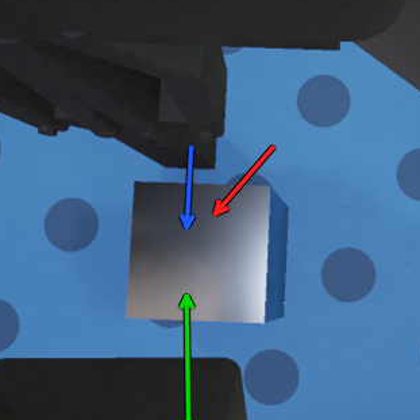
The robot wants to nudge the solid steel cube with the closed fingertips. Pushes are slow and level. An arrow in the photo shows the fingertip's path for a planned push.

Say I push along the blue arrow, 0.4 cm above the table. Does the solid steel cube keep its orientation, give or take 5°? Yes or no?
No

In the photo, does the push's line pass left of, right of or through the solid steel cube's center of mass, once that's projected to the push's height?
Left of it

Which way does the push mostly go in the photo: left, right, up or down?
down
